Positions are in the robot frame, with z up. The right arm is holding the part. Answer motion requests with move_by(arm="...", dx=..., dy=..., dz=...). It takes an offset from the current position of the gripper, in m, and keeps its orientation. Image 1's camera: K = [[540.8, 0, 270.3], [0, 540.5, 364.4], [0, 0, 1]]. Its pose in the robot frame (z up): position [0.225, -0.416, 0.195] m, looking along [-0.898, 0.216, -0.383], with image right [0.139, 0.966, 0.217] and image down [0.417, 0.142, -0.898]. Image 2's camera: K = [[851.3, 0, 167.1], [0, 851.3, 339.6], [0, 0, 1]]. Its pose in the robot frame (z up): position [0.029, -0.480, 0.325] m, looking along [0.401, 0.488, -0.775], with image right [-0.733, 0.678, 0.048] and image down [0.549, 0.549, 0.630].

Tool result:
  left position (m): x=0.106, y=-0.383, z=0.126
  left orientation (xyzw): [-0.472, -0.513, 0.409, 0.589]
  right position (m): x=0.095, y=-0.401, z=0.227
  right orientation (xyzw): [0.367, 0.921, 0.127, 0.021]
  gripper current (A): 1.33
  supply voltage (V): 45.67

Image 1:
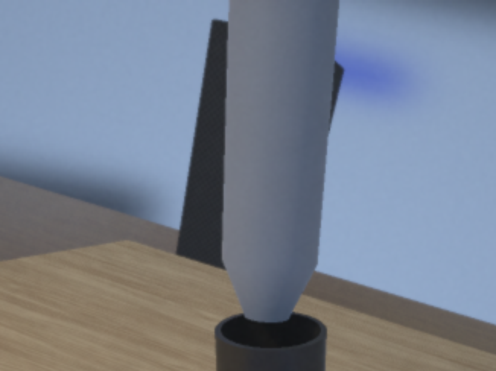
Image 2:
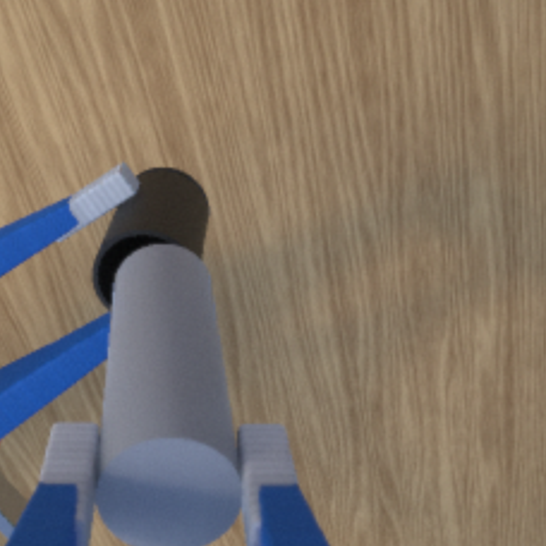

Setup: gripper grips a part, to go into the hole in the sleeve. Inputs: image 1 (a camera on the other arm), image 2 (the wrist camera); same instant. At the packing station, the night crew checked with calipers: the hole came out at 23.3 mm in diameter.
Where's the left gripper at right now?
x=0.106, y=-0.383, z=0.126
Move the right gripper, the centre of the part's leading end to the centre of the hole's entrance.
move_by(arm="right", dx=0.006, dy=0.000, dz=-0.001)
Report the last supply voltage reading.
45.67 V
